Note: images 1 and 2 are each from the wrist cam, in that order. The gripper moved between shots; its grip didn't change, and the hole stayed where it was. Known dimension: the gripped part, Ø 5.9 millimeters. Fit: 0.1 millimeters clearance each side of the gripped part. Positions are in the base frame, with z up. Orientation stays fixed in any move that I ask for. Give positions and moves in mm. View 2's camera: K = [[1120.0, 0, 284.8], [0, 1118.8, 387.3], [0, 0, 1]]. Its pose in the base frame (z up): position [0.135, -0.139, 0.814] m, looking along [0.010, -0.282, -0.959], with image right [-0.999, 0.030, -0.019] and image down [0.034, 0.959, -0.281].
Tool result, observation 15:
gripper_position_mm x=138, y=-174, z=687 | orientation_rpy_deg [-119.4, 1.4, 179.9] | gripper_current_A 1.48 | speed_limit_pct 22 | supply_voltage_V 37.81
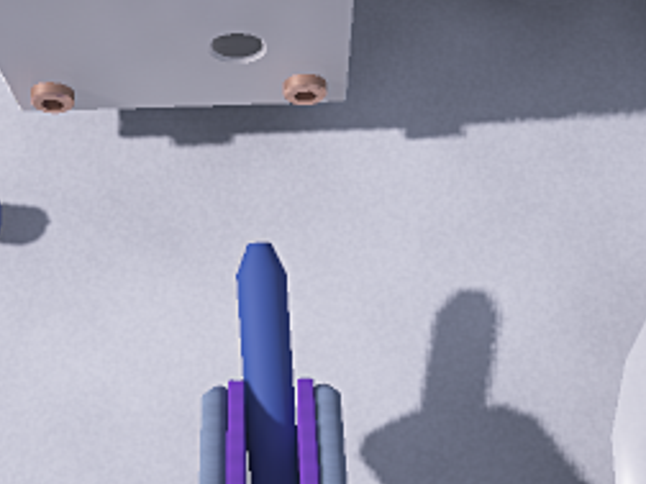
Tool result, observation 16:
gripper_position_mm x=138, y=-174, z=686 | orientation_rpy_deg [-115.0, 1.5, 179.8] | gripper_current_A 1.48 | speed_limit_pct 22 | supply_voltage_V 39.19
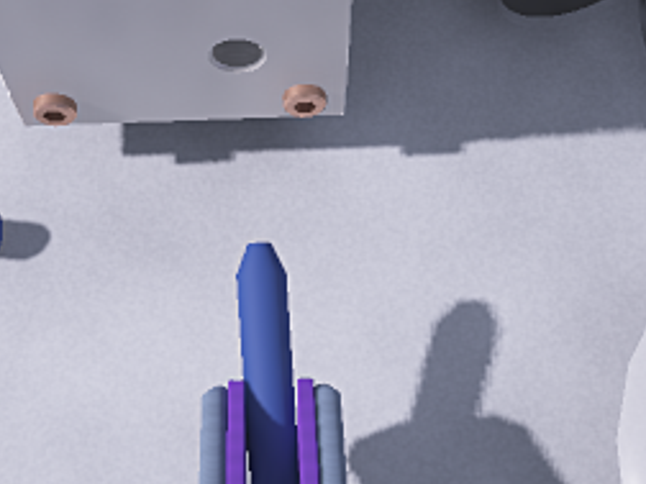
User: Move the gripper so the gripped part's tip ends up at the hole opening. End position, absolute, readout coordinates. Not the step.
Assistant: x=140, y=-198, z=687
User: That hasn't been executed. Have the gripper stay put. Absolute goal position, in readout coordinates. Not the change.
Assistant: x=138, y=-174, z=686
